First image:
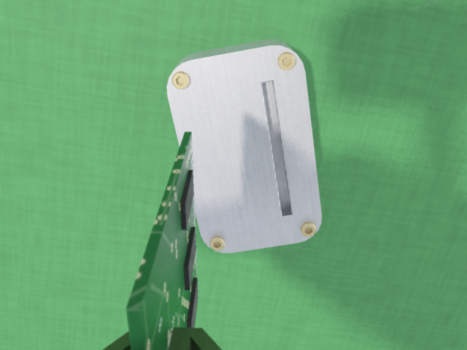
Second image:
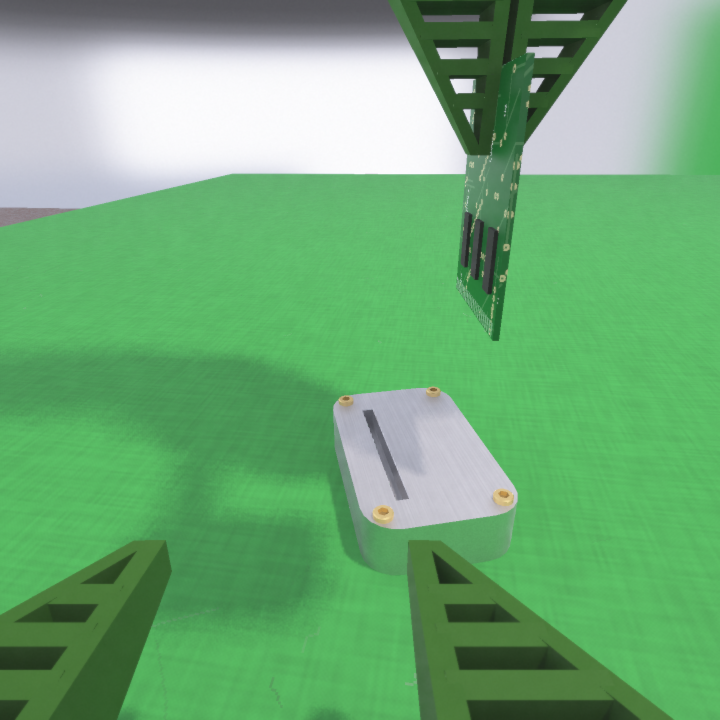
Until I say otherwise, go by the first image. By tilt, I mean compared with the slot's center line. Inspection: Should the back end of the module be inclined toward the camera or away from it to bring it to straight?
The back end should be inclined 2° toward the camera.
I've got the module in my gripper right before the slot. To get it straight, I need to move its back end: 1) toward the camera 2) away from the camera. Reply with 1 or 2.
1
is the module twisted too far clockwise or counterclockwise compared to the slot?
clockwise
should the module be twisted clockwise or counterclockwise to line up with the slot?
counterclockwise
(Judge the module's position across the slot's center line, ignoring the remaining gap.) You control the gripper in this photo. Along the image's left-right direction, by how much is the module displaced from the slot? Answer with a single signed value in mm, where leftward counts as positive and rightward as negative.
+25.4 mm
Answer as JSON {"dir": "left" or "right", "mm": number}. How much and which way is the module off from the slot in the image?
{"dir": "left", "mm": 25.4}
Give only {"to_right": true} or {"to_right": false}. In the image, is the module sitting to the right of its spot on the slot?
{"to_right": false}
